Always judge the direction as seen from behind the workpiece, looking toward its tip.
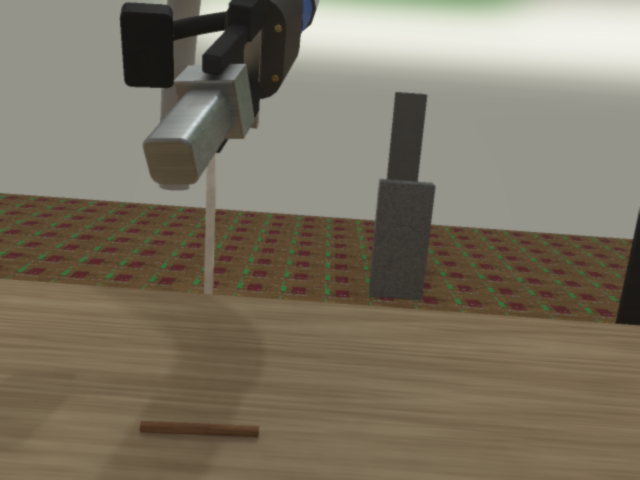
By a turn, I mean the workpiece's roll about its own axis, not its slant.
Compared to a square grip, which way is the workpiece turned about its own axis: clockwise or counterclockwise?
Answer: Clockwise
